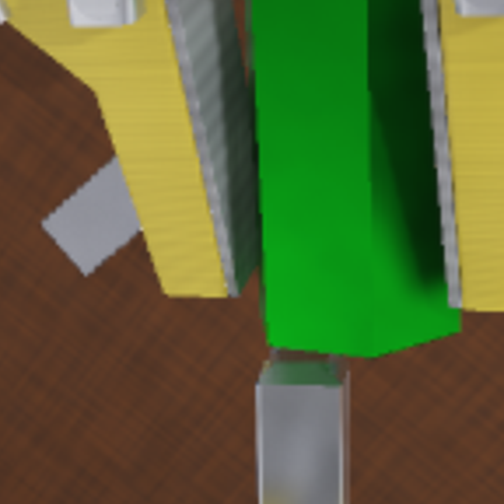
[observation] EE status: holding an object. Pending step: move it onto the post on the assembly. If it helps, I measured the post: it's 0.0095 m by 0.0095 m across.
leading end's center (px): (356,323)
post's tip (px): (303,354)
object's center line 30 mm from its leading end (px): (349,40)
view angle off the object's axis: 71°
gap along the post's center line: 3.6 mm
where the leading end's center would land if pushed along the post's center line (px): (356,355)
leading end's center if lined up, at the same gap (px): (303,322)

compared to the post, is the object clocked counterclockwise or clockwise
counterclockwise

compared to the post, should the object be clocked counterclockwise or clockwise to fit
clockwise

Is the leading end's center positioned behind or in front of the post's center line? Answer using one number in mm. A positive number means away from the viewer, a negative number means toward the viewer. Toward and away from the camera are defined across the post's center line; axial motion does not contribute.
-0.4

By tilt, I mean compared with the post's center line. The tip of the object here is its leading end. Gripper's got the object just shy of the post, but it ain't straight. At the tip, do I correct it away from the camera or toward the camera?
Toward

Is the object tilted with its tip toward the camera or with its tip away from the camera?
It's tilted 4° with its tip away from the camera.
